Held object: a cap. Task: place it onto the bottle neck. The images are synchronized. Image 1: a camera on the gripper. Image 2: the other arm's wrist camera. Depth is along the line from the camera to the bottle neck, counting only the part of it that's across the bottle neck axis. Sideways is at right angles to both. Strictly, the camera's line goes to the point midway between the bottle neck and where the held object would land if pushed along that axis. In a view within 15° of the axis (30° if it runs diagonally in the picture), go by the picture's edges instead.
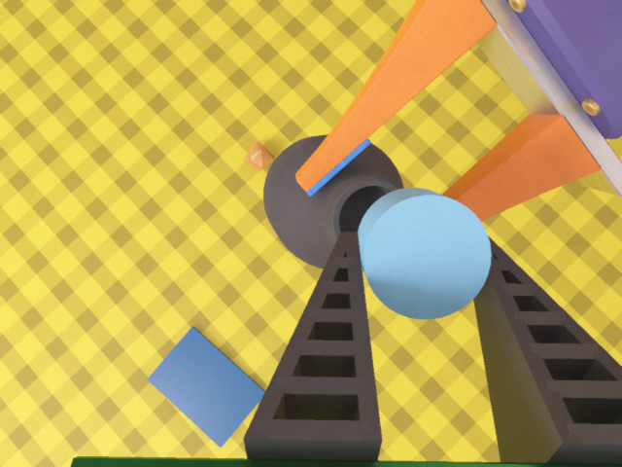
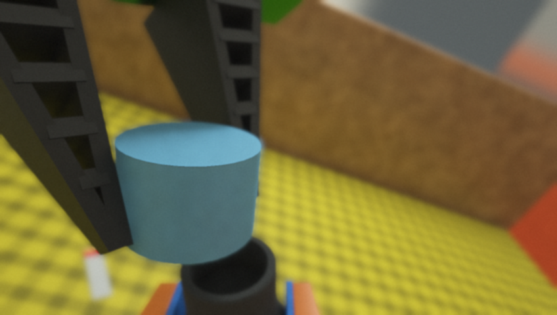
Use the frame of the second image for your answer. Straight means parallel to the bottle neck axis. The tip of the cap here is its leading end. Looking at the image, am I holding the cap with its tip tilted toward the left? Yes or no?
Yes
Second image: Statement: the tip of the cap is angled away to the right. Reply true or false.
false
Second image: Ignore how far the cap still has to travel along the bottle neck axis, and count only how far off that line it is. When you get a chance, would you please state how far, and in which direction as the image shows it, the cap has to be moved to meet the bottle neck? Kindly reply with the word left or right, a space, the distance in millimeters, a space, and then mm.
right 7.3 mm
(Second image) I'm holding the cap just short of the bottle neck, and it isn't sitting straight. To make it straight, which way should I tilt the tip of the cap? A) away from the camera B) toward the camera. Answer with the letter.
A
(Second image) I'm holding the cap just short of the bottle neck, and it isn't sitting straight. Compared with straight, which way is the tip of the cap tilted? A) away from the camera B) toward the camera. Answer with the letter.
B
